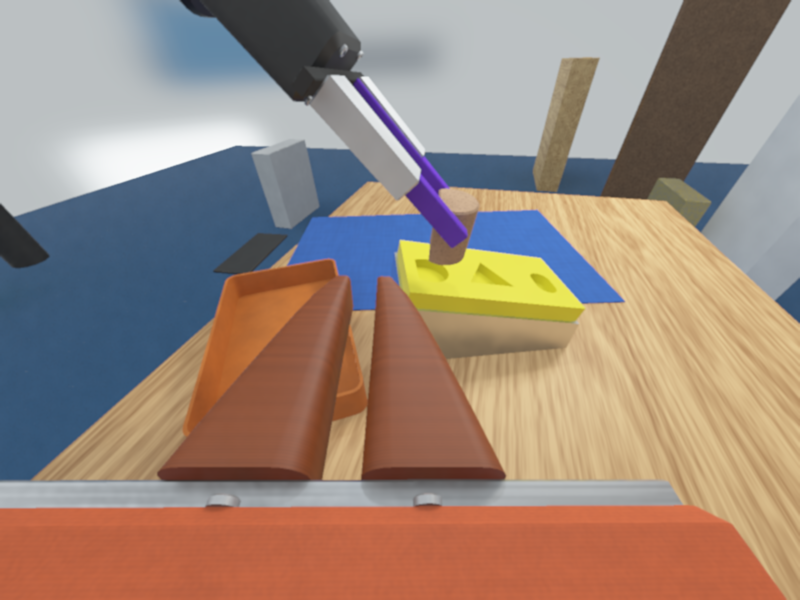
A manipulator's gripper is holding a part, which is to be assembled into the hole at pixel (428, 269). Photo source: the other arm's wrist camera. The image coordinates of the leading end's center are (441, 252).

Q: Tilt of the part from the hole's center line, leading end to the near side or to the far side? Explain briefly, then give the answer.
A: Leading end at (441, 252)
30 mm back along its center line: (450, 215)
If it were straight, that would be at (454, 213)
The difference has a component of 2.3 px to the near side
At about 0.53 px/mm, that's 2.3 / 0.53 = 4.3 mm
Its back end leans asin(4.3 / 30) = 8° that way, so its leading end points to the far side
Answer: far side

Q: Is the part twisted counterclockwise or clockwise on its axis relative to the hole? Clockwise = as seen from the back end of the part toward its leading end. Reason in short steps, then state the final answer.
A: Across its leading end, its midline runs from (425, 250) to (457, 254)
Matched to the hole, that would run from (426, 252) to (457, 252)
So it's rolled about 12° clockwise
Answer: clockwise

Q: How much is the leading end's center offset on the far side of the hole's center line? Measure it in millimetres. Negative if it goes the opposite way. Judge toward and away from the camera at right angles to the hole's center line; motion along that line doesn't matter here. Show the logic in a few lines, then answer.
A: Leading end at (441, 252), hole at (428, 269)
Gap along the axis ≈ 28.6 mm
Pushed straight in, it lands at (431, 283)
Its miss has a component of 12.2 px to the near side
Scale that way ≈ 0.65 px/mm
Offset = 12.2 / 0.65 = 18.8 mm
Answer: -18.8

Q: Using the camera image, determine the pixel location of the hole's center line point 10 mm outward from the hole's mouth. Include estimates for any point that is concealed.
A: (431, 259)

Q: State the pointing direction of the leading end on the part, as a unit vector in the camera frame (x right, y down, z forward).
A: [-0.08, 0.69, 0.72]
